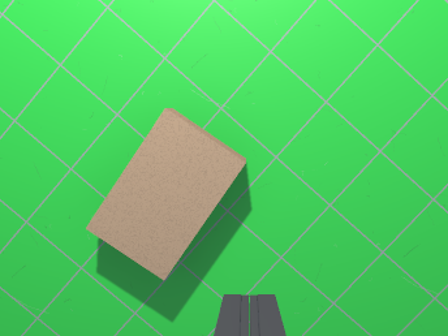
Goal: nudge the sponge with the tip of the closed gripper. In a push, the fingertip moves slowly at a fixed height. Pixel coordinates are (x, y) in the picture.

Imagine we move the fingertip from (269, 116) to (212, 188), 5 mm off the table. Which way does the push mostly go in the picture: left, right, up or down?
down

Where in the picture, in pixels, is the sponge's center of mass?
(168, 192)

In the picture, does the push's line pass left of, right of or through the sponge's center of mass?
Right of it

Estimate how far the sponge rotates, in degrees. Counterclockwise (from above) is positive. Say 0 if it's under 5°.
-20
